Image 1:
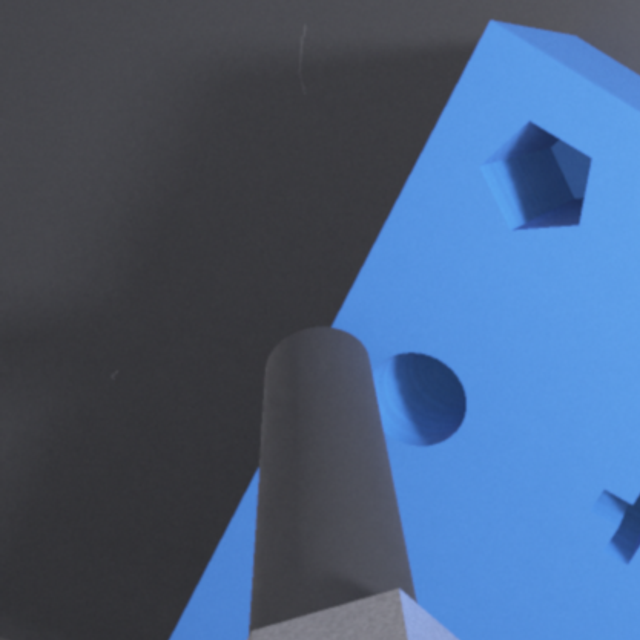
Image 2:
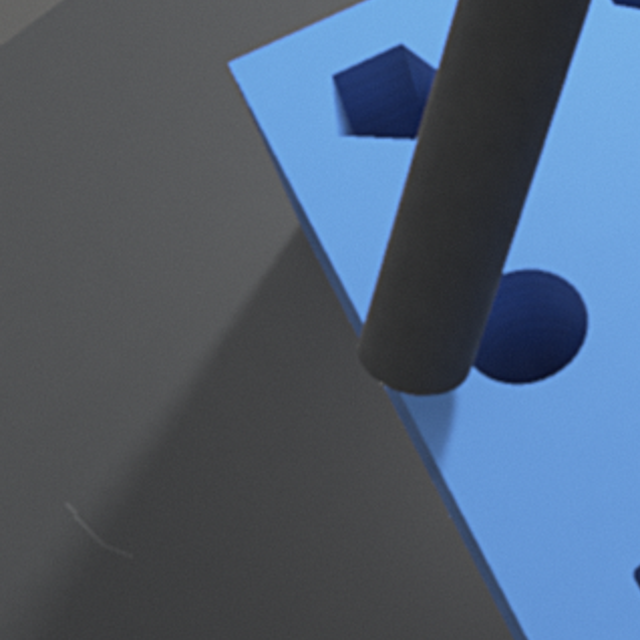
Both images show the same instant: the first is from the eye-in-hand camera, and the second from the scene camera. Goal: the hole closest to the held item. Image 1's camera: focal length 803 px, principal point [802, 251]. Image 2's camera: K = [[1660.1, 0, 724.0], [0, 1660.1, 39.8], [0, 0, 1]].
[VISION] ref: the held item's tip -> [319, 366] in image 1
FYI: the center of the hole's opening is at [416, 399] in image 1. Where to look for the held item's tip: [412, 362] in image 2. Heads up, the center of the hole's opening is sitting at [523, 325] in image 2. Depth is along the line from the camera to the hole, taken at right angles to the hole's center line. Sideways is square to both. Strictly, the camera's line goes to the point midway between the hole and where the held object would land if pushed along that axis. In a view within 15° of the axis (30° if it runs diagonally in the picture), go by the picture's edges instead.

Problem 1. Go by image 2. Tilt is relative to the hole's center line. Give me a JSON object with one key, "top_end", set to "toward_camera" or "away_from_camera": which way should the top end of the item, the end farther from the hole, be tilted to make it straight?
{"top_end": "toward_camera"}
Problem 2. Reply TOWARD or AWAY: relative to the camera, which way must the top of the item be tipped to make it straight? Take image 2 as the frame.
TOWARD
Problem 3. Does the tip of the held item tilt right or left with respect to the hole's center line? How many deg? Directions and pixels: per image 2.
left, 28°
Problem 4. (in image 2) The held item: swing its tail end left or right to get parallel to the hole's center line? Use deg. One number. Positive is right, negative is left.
-28
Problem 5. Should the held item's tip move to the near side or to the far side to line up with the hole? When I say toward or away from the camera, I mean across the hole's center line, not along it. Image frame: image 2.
far side
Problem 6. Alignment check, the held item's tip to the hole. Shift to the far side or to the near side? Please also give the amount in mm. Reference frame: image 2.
far side, 2 mm
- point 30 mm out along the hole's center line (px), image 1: [307, 488]
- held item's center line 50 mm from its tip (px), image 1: [331, 551]
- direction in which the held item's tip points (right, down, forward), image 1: [-0.51, -0.29, 0.81]
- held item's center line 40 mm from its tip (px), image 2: [495, 94]
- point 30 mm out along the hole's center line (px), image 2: [490, 201]
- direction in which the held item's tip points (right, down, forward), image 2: [-0.32, 0.85, 0.42]
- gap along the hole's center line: 5 mm
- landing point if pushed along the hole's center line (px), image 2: [419, 380]
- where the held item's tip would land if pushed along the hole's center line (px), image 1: [337, 355]
